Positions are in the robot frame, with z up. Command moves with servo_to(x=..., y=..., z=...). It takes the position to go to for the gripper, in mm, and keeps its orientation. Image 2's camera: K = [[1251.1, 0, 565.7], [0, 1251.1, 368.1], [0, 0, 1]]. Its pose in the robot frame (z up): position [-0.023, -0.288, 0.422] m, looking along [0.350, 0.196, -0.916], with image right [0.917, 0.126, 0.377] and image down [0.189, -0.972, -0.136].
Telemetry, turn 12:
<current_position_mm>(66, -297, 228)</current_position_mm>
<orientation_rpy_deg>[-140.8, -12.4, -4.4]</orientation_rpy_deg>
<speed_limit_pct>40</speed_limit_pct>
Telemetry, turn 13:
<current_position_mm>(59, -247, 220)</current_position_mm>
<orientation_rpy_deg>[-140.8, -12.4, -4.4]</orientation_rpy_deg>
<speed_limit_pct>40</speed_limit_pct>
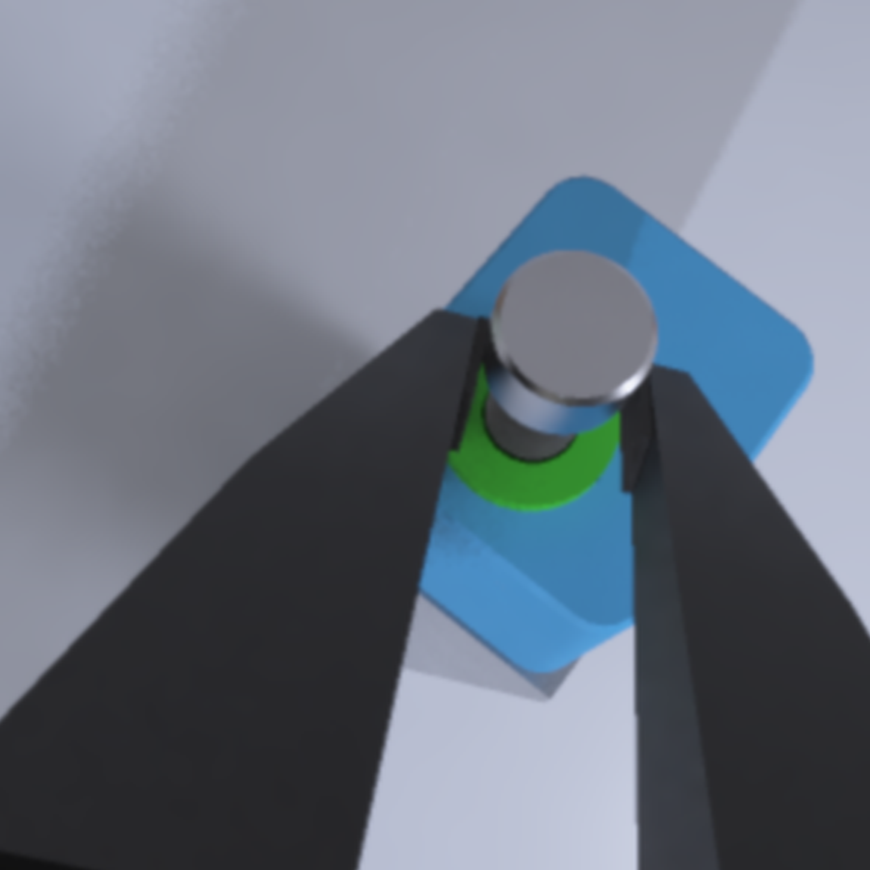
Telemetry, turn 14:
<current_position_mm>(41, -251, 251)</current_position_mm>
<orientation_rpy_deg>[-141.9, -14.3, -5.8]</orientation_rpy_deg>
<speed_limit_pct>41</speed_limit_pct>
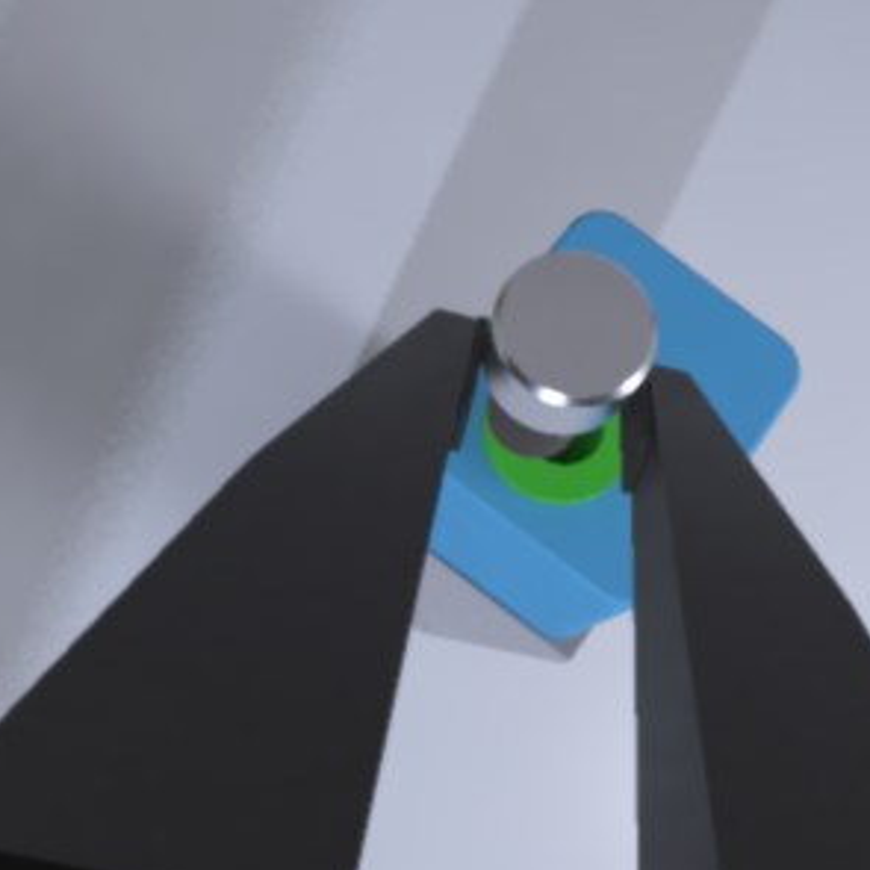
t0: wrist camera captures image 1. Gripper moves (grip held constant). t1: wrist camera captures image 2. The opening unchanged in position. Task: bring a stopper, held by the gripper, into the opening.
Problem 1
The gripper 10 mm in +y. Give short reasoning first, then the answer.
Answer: Now at (41, -251, 251)
Move by (0, 10, 0)
x: 41 + 0 = 41
y: -251 + 10 = -241
z: 251 + 0 = 251
Final answer: servo_to(x=41, y=-241, z=251)
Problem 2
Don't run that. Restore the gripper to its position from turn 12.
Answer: servo_to(x=66, y=-297, z=228)
